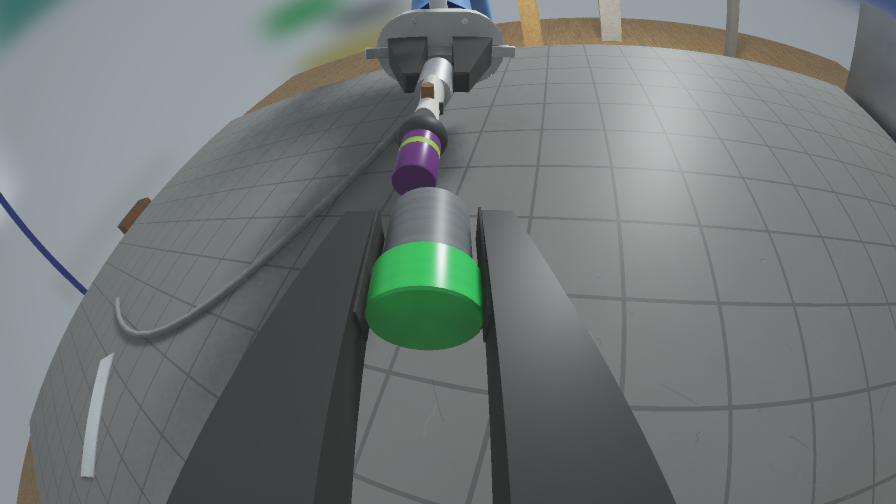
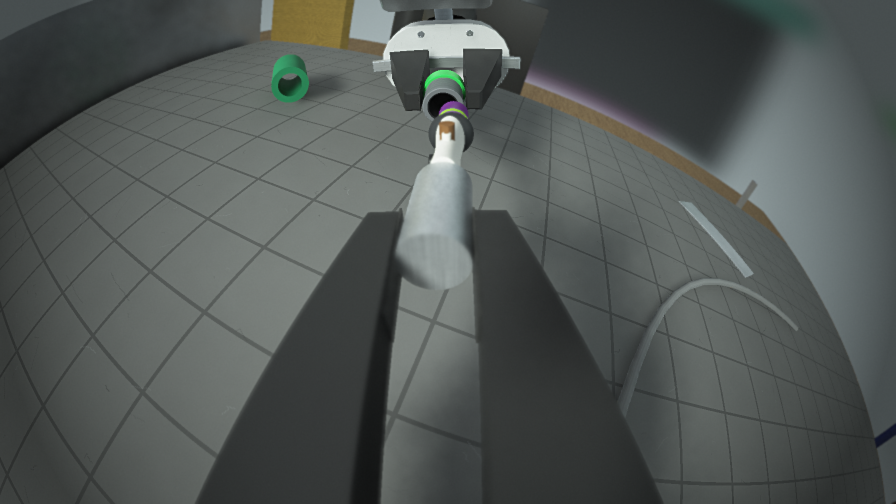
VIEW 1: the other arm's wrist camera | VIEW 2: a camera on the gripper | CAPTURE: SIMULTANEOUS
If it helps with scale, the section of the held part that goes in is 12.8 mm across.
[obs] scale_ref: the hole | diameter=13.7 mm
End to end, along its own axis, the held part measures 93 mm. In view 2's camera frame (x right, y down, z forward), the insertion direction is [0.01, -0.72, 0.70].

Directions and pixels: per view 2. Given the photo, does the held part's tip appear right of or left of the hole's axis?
right

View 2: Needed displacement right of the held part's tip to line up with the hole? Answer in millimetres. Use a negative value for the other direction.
-5.0

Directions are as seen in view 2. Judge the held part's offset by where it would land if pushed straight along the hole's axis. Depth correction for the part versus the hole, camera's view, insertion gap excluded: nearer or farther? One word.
farther

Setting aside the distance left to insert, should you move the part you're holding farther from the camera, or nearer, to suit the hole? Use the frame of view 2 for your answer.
Farther

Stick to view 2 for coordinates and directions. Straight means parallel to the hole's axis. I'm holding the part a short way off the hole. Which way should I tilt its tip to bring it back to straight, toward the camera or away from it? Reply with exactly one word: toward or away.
toward

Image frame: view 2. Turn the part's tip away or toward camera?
toward

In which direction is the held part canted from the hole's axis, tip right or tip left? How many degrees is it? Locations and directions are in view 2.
right, 2.9 deg
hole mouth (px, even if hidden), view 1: (430, 218)
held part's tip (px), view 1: (413, 182)
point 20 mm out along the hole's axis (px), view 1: (432, 174)
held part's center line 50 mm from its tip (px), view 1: (429, 105)
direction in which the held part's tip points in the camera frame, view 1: [-0.05, 0.77, -0.64]
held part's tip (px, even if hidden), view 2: (453, 114)
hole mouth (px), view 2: (443, 107)
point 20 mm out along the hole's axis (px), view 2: (442, 123)
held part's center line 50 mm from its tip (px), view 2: (446, 165)
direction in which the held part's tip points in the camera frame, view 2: [0.06, -0.67, 0.74]
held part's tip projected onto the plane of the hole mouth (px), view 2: (453, 104)
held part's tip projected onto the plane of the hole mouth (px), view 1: (409, 214)
